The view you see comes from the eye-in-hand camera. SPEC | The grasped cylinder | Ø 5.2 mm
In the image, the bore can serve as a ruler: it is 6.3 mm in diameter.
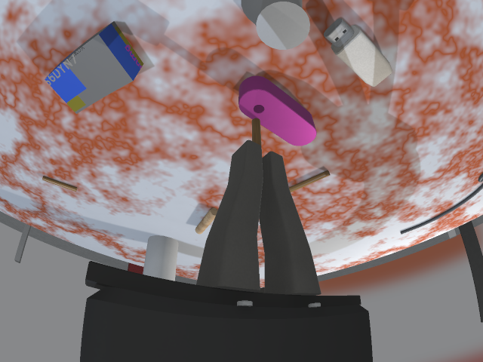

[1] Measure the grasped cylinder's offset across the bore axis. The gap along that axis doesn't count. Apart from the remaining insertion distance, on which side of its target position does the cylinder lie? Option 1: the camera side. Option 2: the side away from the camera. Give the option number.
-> 2
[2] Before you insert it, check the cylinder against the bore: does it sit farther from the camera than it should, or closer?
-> Farther
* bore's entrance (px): (258, 109)
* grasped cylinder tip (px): (256, 121)
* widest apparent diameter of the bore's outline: 11 px
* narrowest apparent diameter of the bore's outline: 8 px
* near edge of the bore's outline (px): (258, 105)
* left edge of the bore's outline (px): (253, 109)
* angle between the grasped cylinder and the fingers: 1°
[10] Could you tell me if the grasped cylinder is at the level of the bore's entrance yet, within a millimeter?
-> yes
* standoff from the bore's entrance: 0 mm
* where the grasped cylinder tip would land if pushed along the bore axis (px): (256, 121)
